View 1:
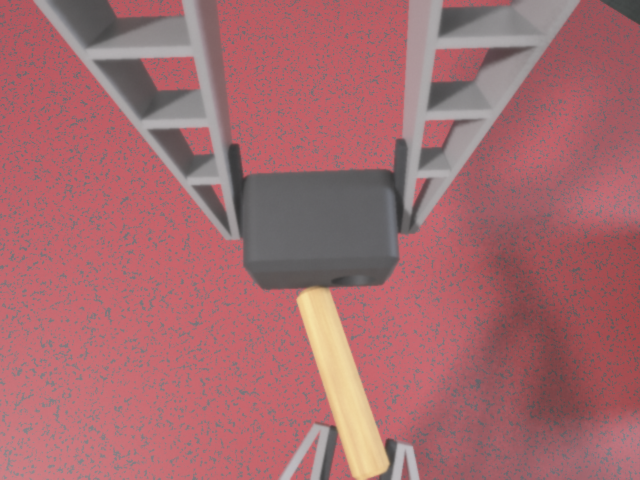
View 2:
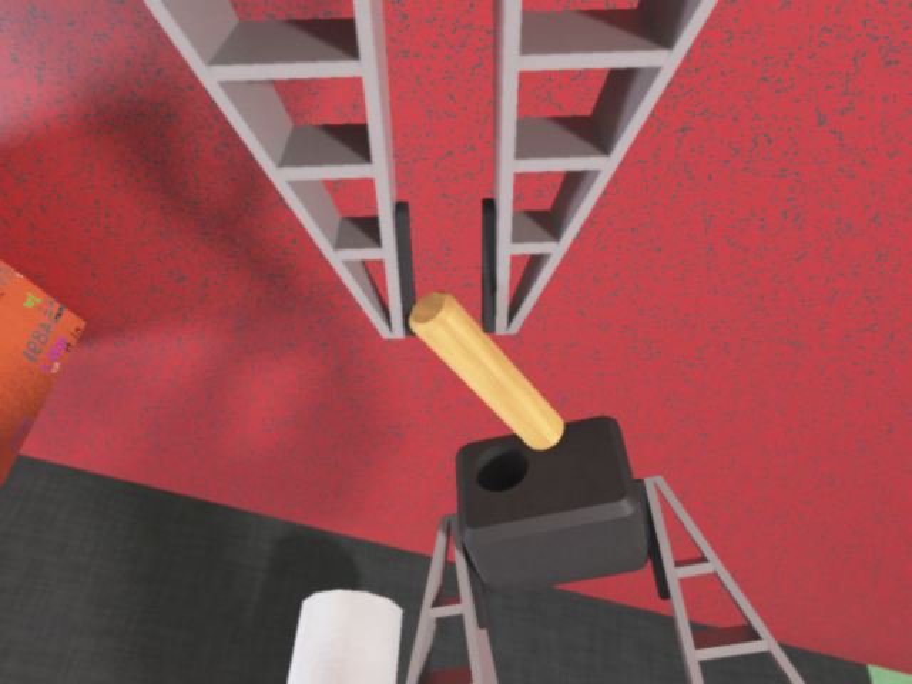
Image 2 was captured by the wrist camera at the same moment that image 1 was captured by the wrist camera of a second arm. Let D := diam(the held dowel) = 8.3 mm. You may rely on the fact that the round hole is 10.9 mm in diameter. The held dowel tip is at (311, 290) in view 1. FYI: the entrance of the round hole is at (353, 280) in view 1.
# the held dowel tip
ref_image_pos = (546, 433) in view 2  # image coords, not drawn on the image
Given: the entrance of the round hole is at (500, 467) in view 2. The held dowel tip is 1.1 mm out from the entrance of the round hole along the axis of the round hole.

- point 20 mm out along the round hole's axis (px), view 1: (358, 369)
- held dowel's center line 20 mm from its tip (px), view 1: (338, 371)
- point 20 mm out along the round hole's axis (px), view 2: (474, 400)
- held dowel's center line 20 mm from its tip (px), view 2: (497, 381)
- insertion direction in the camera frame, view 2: [0.27, 0.70, 0.66]
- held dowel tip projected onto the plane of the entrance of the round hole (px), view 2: (547, 436)
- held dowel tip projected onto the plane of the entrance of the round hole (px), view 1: (311, 286)

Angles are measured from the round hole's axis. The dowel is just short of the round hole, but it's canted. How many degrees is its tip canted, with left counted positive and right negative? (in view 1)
+16°

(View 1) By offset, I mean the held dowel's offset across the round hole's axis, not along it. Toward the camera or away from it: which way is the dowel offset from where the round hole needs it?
Away

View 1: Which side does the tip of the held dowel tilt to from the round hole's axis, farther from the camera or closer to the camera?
farther
